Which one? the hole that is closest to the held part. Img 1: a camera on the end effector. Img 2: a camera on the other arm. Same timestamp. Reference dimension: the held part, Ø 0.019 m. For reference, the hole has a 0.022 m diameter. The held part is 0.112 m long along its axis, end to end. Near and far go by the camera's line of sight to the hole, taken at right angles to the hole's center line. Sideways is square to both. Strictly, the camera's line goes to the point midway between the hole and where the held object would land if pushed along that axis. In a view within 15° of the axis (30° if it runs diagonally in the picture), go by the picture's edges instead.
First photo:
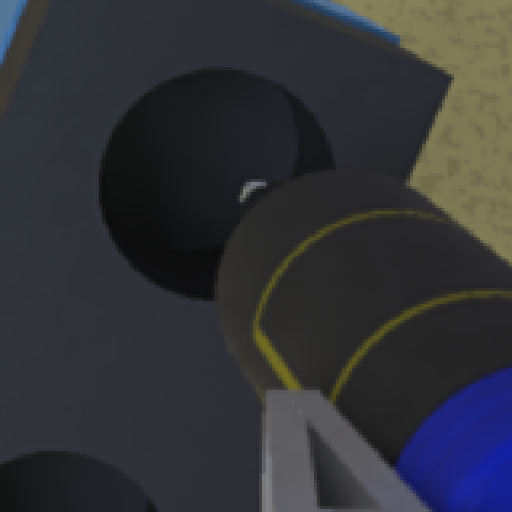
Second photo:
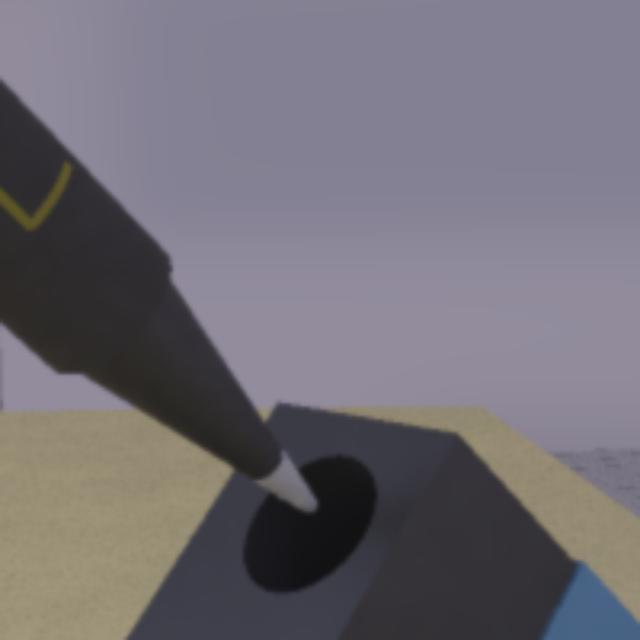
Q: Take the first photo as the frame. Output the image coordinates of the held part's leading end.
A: [253, 192]

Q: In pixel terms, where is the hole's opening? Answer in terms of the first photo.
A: [217, 185]

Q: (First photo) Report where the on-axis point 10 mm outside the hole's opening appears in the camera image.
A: [229, 202]

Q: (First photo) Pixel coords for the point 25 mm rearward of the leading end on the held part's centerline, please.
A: [301, 246]

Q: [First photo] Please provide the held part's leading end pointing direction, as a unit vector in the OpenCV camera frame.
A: [0.03, -0.16, 0.99]

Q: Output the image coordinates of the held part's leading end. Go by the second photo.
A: [311, 506]

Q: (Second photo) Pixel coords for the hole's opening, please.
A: [308, 522]

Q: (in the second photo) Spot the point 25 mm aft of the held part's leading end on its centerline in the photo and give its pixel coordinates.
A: [197, 396]

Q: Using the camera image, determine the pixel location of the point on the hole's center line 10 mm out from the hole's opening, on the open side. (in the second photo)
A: [263, 480]

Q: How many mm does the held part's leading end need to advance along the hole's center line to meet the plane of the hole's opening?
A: 3 mm

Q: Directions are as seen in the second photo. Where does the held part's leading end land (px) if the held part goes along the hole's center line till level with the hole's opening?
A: [325, 520]

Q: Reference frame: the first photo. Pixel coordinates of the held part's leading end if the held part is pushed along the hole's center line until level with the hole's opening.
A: [248, 187]

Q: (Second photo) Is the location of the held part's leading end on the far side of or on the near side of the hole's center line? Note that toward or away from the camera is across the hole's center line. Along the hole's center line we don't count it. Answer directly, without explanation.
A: Near side

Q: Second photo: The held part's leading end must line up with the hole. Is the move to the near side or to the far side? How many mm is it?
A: 2 mm to the far side

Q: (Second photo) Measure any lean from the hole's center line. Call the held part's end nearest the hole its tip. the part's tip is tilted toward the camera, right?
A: no

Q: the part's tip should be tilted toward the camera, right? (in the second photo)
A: yes

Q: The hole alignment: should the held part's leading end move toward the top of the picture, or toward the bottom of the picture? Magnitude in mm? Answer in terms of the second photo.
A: 2 mm down

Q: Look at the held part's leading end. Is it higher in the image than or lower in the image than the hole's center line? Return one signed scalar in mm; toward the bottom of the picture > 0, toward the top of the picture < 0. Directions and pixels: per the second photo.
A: -2
